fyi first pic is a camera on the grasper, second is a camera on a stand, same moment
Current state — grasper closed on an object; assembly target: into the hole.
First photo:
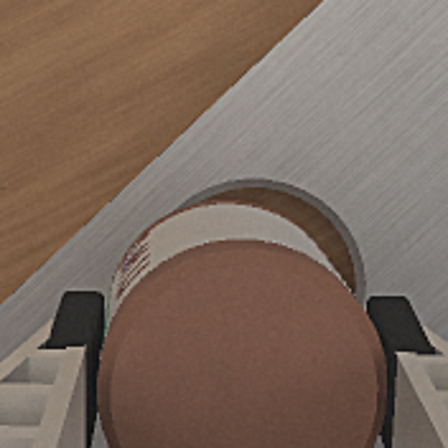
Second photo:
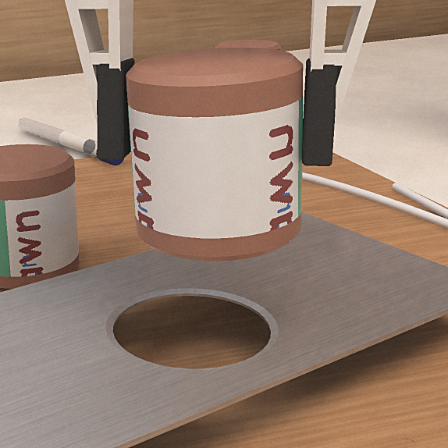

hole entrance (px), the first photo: (253, 289)
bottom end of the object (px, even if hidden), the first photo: (222, 310)
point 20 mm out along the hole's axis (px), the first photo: (258, 315)
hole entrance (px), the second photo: (191, 325)
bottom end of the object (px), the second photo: (217, 231)
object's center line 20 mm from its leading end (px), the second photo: (215, 158)
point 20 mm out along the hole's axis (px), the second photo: (191, 259)
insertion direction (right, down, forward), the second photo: [0.03, 0.93, 0.36]
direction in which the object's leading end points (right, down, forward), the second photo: [0.08, 0.94, 0.34]
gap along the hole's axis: 30 mm
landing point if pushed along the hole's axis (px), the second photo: (215, 333)
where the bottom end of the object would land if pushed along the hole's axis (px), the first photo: (219, 271)

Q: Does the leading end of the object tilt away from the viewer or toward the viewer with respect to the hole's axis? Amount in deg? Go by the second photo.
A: 0°

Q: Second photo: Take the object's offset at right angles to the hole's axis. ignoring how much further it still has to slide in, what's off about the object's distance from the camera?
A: it's too close

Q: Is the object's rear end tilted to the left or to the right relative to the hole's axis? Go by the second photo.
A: left

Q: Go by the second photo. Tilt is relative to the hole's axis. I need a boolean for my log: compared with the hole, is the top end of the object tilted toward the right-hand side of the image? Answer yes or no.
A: no

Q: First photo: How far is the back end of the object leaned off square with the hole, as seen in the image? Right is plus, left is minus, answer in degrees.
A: 3°
